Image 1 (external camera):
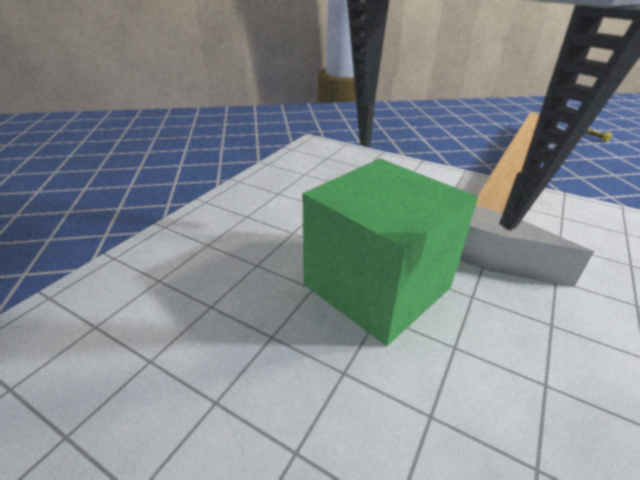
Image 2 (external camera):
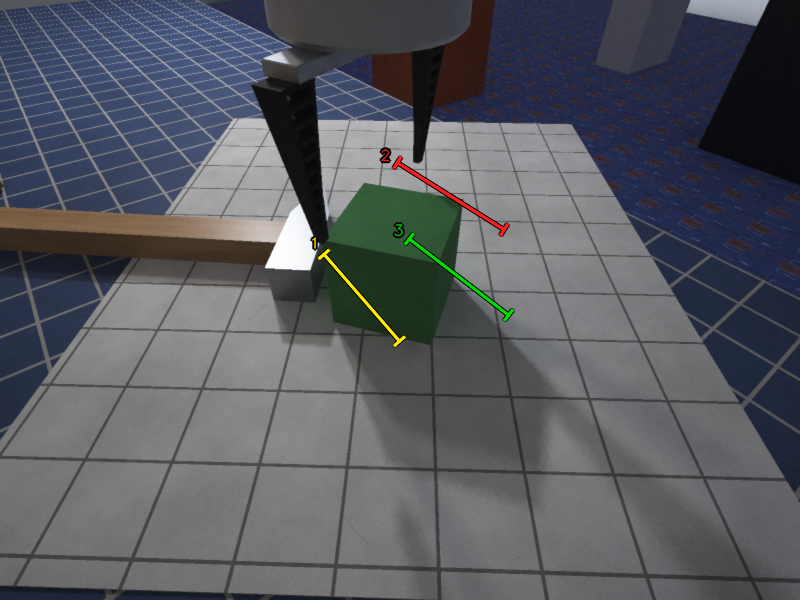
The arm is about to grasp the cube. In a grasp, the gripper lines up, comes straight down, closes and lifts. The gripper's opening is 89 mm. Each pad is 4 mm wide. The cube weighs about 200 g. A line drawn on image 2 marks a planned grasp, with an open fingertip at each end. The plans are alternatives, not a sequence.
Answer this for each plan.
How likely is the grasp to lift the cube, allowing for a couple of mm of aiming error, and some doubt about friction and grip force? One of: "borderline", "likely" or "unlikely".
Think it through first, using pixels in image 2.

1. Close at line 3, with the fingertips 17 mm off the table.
Open fingertips: [409, 238] and [508, 315]
Way in: clear.
The fingers overlap it by 43 mm from their tips.
They meet a corner or a slope.
That's too steep for friction to hold.
Answer: unlikely

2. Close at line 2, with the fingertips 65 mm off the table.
Open fingertips: [397, 162] and [504, 229]
Way in: clear.
Between the pads: nothing. They close 5 mm short of it.
Answer: unlikely
